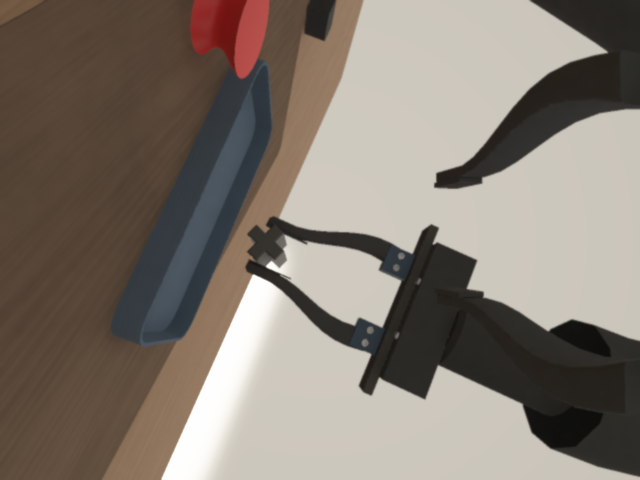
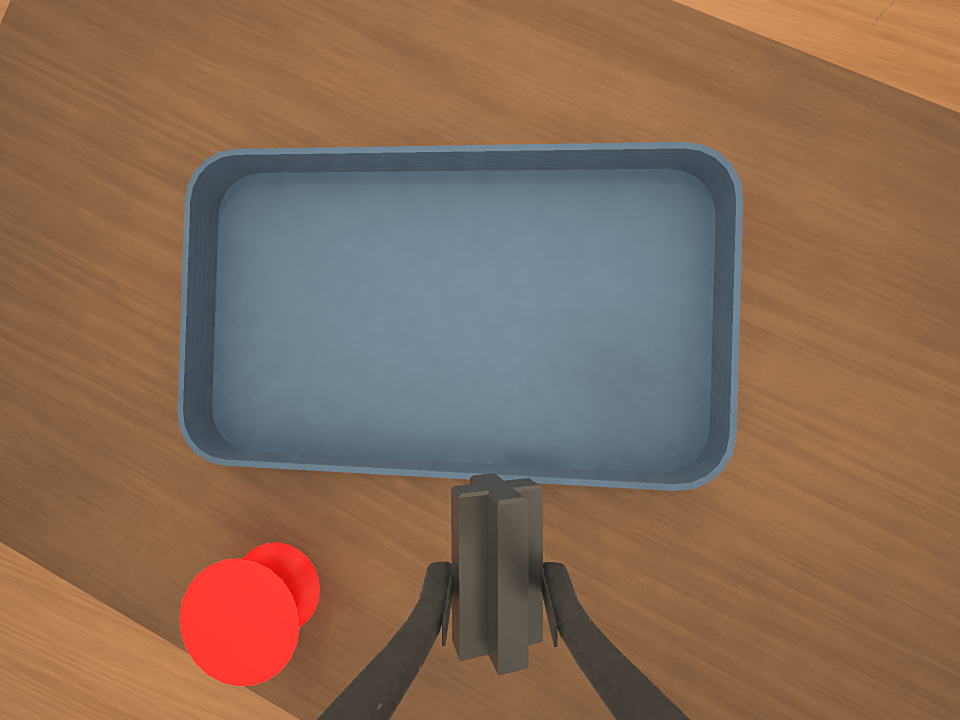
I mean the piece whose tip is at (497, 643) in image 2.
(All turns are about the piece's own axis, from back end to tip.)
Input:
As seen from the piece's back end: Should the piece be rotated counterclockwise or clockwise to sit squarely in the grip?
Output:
clockwise
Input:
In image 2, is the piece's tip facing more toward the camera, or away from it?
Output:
away
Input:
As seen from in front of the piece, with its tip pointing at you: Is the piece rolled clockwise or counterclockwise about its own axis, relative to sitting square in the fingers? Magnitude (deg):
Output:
18.7° clockwise
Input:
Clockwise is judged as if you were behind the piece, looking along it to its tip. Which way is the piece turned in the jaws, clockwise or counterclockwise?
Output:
counterclockwise
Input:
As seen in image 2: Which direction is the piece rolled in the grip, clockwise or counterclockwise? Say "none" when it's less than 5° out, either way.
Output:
counterclockwise
